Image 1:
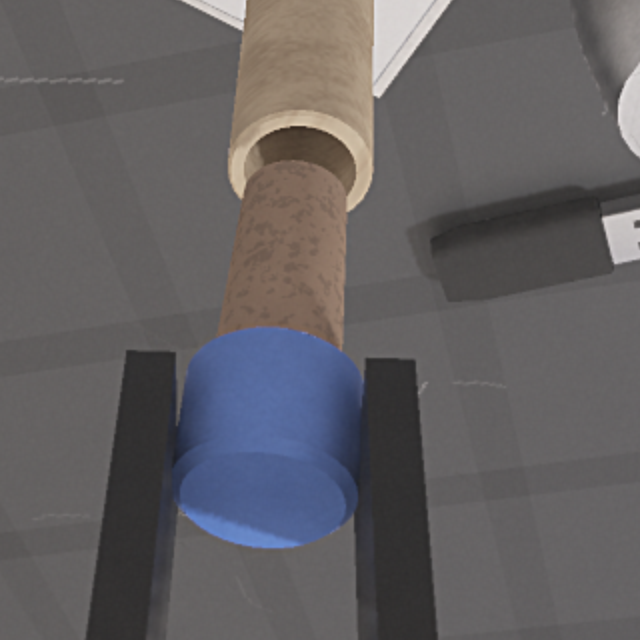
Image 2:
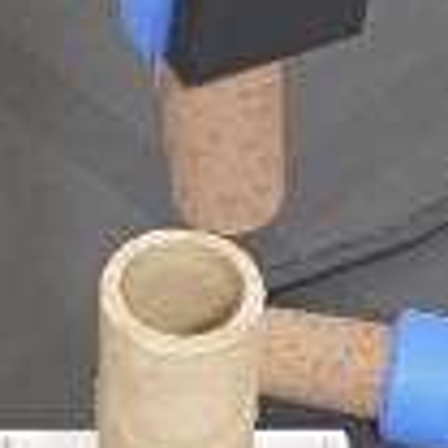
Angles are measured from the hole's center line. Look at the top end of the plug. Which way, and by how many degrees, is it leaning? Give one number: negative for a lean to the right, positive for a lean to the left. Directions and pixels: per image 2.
+5°
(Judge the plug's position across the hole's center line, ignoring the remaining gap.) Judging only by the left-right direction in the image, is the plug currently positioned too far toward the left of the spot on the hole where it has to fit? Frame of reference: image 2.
No
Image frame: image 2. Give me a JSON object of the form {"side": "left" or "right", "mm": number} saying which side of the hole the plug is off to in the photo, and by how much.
{"side": "right", "mm": 3.9}
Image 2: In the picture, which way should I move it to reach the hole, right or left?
left
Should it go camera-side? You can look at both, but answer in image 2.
Yes.
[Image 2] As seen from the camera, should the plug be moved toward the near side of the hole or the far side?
near
